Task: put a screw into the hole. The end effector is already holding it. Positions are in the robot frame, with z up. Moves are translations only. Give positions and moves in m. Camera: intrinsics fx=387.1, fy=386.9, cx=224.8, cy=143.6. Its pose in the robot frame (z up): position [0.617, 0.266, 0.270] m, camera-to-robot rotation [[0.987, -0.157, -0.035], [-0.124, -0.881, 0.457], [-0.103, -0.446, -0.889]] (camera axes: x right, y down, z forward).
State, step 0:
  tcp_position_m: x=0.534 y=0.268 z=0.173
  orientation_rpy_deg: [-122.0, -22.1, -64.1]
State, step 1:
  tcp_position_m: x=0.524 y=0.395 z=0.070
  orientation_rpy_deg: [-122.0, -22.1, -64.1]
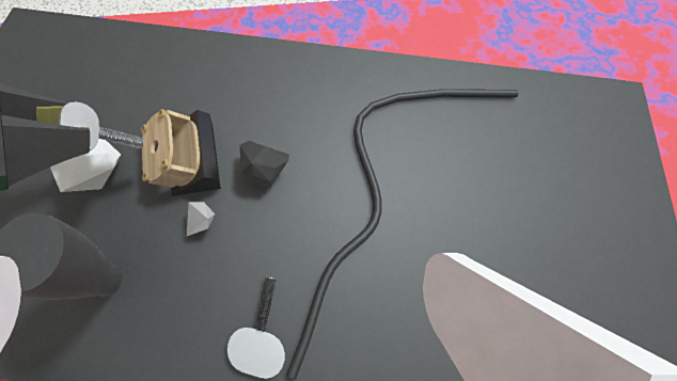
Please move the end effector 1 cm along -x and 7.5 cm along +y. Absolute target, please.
x=0.514 y=0.470 z=0.070

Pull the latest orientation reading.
[-122.0, -22.1, -64.1]

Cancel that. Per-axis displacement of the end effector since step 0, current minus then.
x=-0.010 y=0.127 z=-0.103
